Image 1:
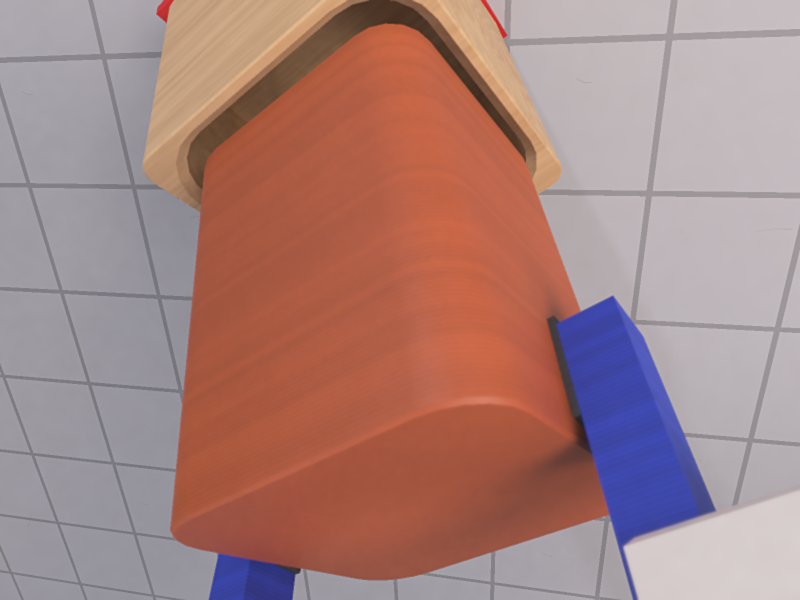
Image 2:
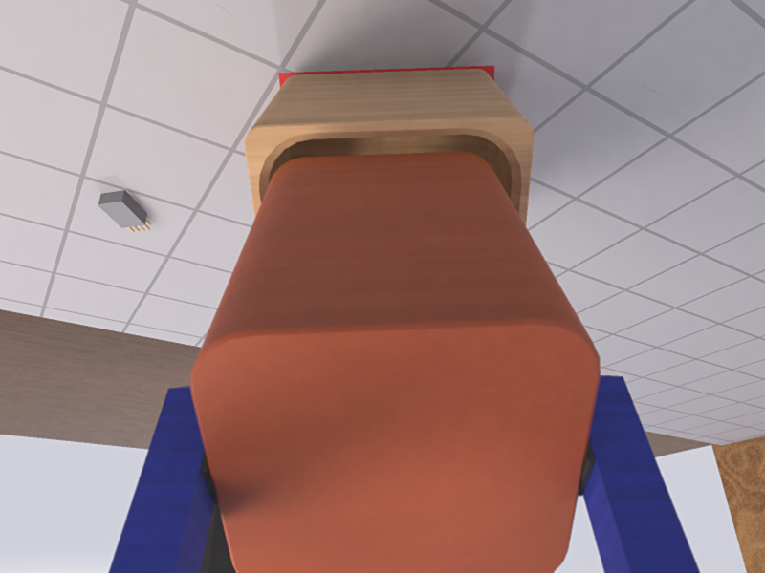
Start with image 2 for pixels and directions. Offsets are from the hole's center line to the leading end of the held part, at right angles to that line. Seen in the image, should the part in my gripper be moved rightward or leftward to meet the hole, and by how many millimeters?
Rightward, 2 mm
